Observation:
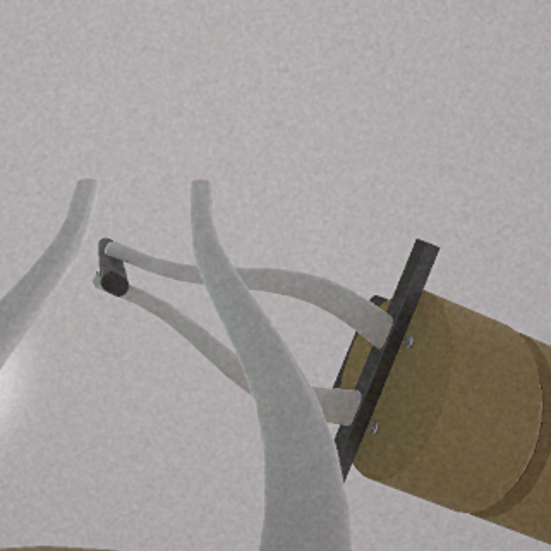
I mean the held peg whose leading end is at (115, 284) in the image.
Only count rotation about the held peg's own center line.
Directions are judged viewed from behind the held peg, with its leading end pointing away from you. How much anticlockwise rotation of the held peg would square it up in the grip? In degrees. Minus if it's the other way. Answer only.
-8.0
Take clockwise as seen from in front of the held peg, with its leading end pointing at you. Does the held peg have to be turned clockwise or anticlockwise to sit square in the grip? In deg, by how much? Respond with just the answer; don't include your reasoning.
Anticlockwise, 8.0°
